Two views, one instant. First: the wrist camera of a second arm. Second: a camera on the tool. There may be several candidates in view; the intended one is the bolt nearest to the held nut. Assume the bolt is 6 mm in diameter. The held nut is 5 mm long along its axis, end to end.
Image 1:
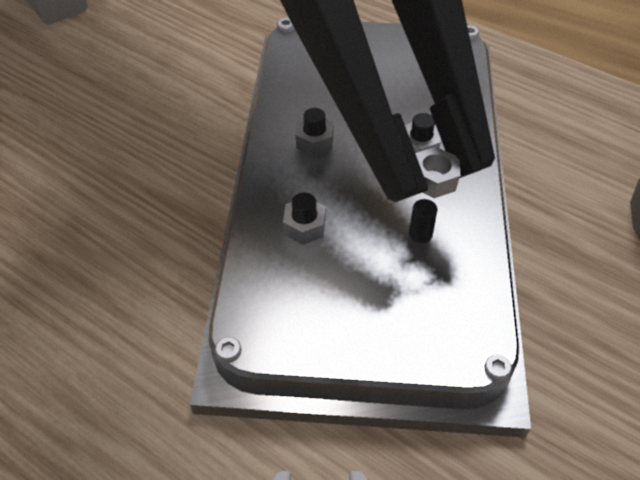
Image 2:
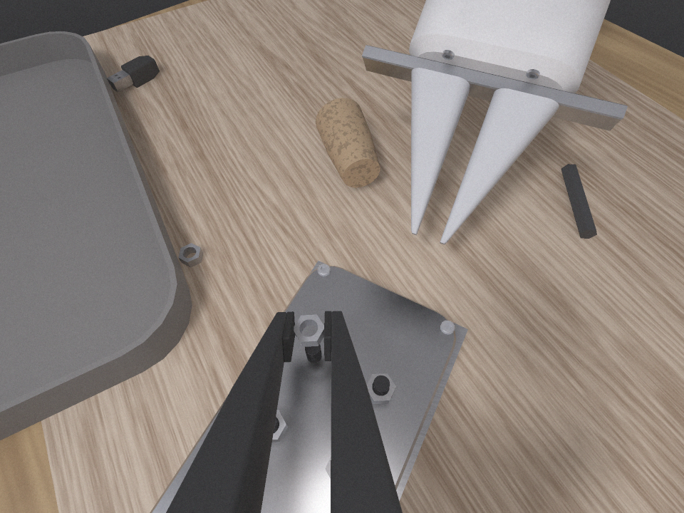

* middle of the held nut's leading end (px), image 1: (433, 181)
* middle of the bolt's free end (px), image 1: (425, 207)
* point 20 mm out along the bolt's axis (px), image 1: (435, 145)
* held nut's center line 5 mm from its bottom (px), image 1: (437, 164)
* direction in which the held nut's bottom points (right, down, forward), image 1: [-0.04, 0.64, 0.77]
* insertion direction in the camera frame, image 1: [0.01, 0.62, 0.79]
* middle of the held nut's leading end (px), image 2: (310, 333)
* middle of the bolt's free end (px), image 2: (312, 347)
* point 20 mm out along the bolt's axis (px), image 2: (308, 325)
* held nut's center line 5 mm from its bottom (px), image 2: (308, 328)
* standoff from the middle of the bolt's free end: 10.2 mm
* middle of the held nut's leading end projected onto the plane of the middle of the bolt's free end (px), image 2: (312, 343)
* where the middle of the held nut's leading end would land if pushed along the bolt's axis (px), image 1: (427, 211)

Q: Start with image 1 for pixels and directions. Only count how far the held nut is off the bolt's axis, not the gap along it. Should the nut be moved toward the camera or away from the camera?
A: away from the camera

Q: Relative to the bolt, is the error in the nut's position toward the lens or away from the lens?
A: Toward the lens
